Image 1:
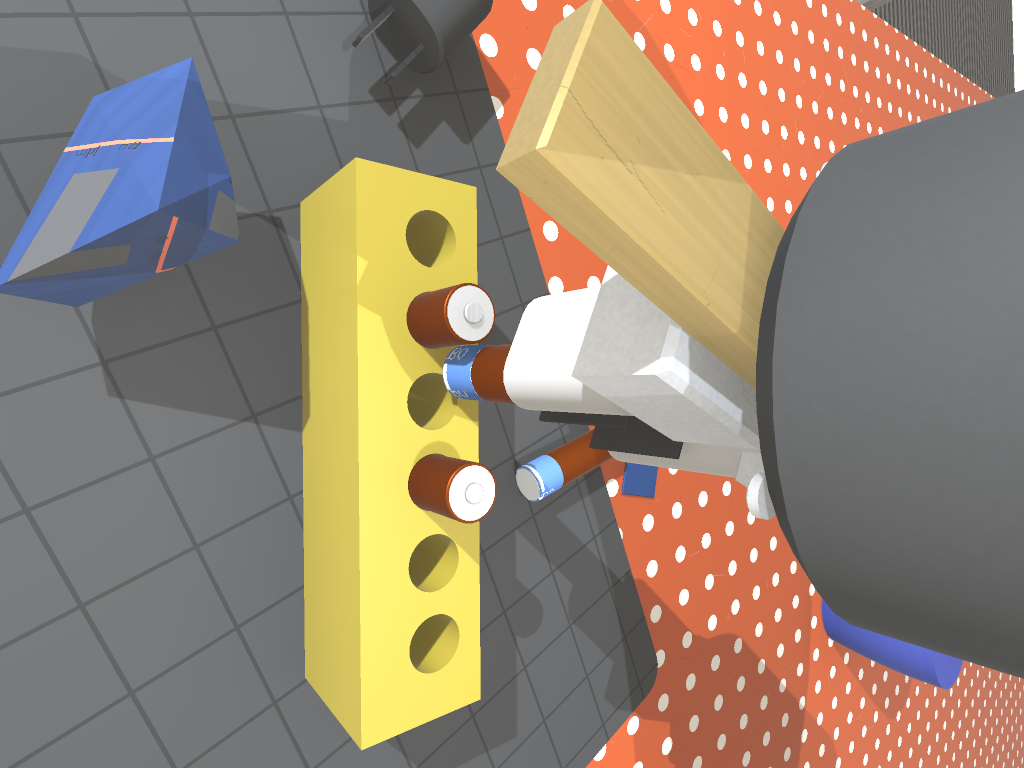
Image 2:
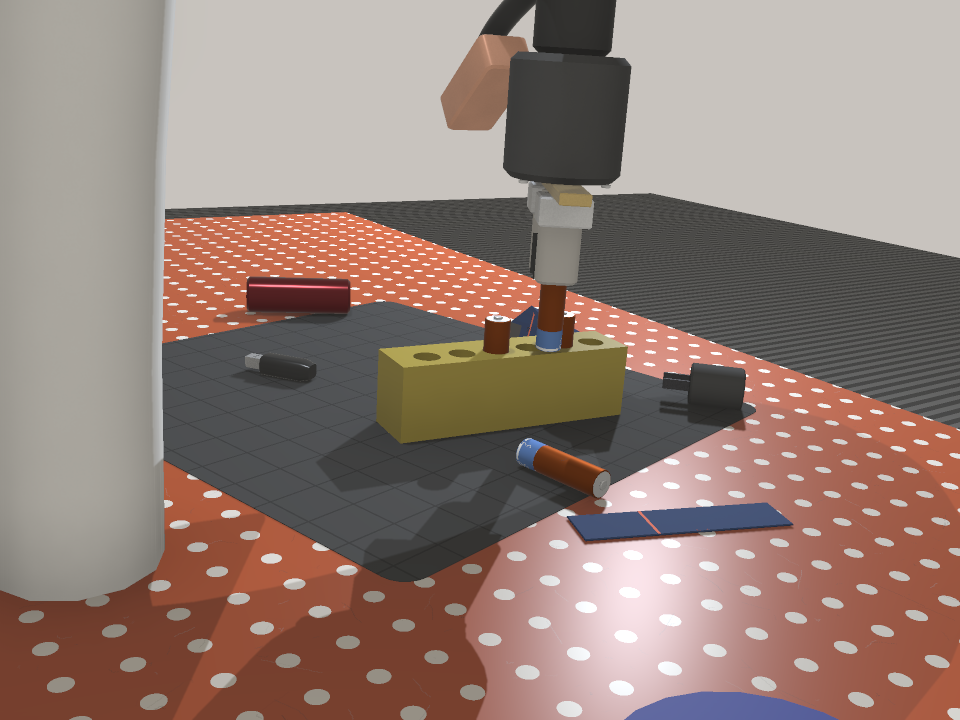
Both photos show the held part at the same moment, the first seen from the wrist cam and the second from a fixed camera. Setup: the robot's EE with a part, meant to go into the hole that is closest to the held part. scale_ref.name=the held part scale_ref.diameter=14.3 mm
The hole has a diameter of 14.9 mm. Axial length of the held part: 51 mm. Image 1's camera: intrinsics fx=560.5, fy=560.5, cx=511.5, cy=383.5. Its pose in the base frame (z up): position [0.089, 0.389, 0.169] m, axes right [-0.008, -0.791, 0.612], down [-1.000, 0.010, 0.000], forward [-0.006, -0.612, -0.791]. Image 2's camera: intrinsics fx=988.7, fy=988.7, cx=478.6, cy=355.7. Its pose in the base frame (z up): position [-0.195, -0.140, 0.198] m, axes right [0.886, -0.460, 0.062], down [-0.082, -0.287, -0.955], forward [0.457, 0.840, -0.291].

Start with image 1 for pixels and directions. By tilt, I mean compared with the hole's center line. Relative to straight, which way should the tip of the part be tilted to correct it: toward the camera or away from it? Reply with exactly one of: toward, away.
away

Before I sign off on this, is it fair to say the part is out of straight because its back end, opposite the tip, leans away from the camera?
Yes

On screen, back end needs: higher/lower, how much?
Higher, 2°

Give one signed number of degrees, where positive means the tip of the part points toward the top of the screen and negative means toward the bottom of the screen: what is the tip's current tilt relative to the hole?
2

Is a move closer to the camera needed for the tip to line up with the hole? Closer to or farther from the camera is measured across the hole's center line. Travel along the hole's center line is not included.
Yes
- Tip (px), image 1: (463, 372)
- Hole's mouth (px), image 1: (433, 401)
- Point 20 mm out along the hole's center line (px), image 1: (476, 403)
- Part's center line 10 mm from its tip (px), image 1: (488, 373)
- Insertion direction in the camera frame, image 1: [-0.61, 0.00, 0.79]
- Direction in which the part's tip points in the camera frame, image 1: [-0.67, -0.04, 0.74]
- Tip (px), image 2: (548, 347)
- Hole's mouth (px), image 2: (528, 347)
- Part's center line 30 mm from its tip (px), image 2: (552, 296)
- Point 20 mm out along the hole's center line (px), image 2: (531, 313)
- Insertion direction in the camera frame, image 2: [-0.06, 0.95, 0.29]
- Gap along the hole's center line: 1.7 mm
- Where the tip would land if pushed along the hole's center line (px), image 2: (547, 350)
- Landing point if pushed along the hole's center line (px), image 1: (460, 372)

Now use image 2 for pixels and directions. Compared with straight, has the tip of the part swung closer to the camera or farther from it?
farther
